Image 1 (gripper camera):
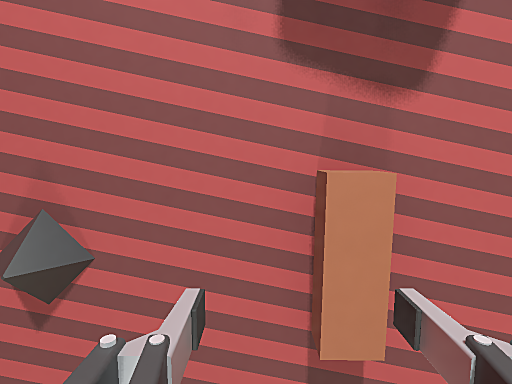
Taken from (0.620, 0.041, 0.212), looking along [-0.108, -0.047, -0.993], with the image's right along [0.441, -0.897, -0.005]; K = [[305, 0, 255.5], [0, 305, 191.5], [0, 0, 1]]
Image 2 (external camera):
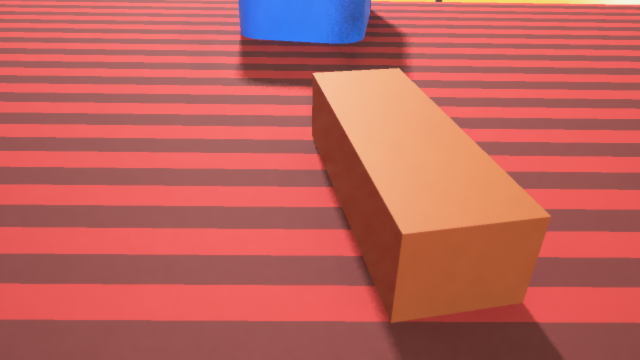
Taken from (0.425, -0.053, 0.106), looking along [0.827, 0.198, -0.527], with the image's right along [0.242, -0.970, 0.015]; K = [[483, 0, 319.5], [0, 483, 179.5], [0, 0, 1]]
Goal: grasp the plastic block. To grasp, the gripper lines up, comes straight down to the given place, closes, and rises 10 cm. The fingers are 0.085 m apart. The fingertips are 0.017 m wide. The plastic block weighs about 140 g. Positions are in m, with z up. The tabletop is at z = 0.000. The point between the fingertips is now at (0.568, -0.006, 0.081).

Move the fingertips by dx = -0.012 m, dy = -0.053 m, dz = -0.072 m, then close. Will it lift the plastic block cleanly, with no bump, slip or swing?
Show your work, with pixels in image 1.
Open fingertips: (284, 301) and (406, 301)
Their height above the table: 0.009 m
Way in: clear.
The fingers overlap it by 0.022 m from their tips.
Width at the pads: 0.040 m
Once gripped, the pads press on it head-on.
Weight: about 140 g
Center of mass: (349, 261), 0.032 m horizontally from the middle of where it's gripped
The pads can hold that.
Answer: Yes.

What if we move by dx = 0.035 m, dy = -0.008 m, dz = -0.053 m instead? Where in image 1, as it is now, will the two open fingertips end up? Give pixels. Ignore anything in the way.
(256, 221) and (395, 221)

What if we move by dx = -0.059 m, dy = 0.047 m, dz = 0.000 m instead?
(61, 372) and (243, 372)

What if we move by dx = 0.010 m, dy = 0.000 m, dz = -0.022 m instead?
(220, 269) and (383, 269)
